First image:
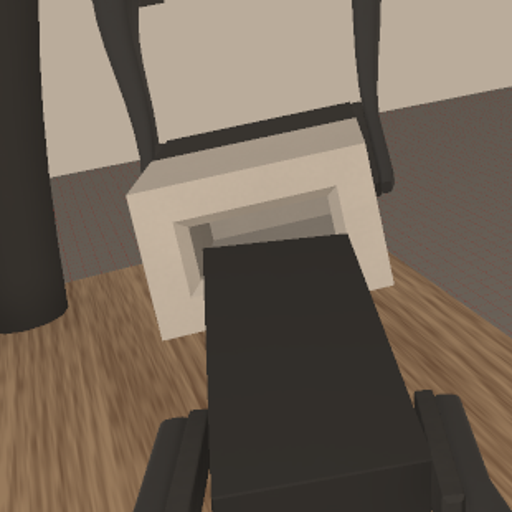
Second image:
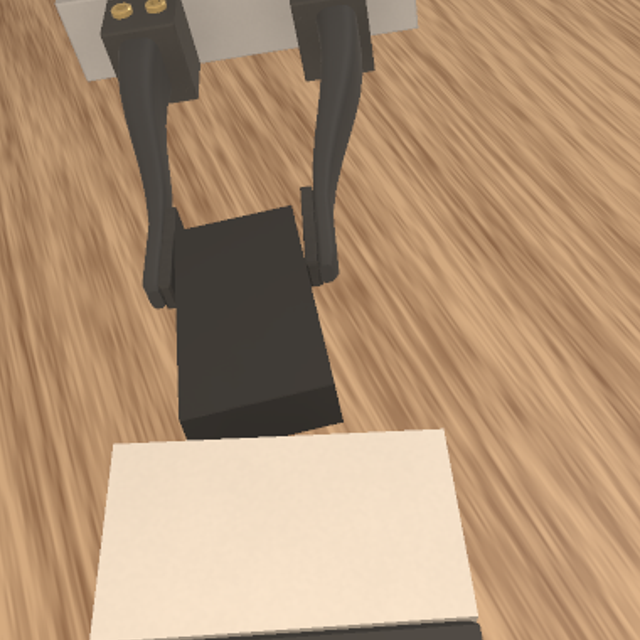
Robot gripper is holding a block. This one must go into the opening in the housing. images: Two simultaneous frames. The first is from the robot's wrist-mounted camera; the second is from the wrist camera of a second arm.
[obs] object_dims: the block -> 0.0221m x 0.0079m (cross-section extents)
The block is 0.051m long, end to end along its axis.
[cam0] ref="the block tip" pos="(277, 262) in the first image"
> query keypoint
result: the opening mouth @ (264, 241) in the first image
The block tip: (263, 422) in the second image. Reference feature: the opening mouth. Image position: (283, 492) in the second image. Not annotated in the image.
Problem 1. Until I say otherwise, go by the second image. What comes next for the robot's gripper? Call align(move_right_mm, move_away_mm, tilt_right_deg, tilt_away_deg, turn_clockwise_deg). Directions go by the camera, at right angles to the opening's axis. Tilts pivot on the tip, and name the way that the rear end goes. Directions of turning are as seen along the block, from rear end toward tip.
align(2.5, -0.2, 5, -10, -10)
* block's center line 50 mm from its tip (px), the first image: (325, 503)
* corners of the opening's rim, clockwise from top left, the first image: (186, 230), (327, 198), (339, 251), (199, 284)
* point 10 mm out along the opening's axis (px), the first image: (261, 261)
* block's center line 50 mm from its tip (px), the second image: (238, 238)
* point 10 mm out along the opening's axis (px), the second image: (281, 431)
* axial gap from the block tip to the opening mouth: 11.8 mm
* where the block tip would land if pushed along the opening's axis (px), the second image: (264, 494)
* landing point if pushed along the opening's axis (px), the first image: (279, 238)
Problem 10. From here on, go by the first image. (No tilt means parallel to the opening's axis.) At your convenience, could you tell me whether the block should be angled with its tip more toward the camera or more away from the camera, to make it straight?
Away
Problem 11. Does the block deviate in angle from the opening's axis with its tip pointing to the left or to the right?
left
